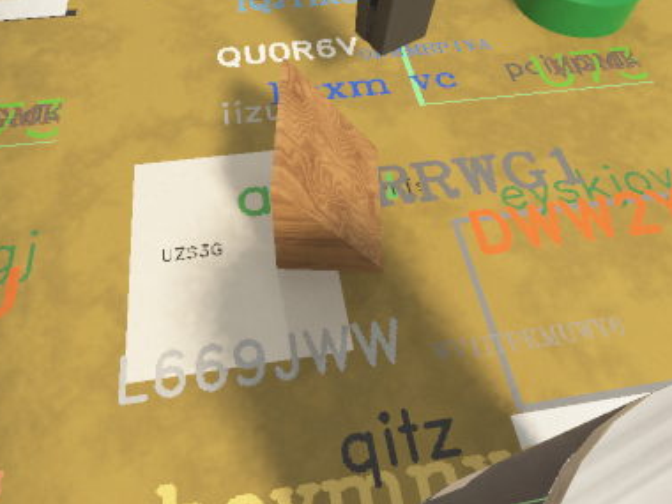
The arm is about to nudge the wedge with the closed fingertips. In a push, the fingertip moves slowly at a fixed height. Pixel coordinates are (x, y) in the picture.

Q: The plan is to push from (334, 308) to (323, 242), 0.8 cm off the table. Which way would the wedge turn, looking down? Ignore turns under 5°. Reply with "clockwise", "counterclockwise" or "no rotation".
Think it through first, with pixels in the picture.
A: In the picture, it goes mostly up.
The center of mass is at (316, 180). Projected to the push's height, it's at (316, 194).
The push's line passes through the center of mass.
Pushing up, through the center of mass, slides it with almost no turn.
Answer: no rotation
